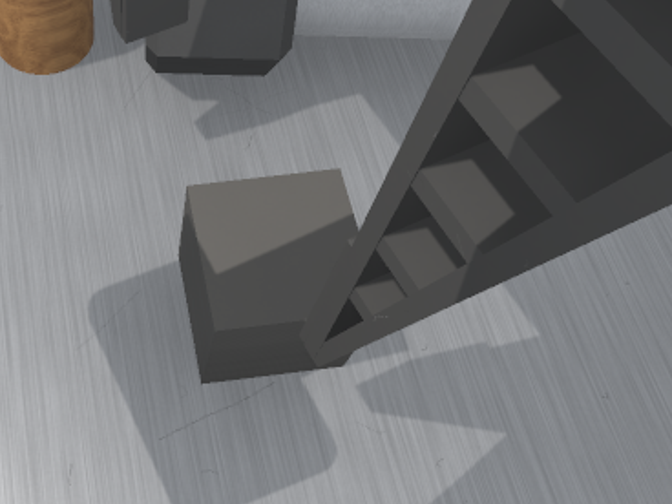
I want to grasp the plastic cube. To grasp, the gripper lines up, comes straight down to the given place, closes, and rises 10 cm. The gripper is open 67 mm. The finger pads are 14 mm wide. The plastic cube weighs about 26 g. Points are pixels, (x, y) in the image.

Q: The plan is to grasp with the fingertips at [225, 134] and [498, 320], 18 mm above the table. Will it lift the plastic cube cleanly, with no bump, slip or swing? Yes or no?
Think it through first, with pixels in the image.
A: Way in: clear.
The fingers overlap it by 13 mm from their tips.
They meet a corner or a slope.
That's too steep for friction to hold.
Answer: No
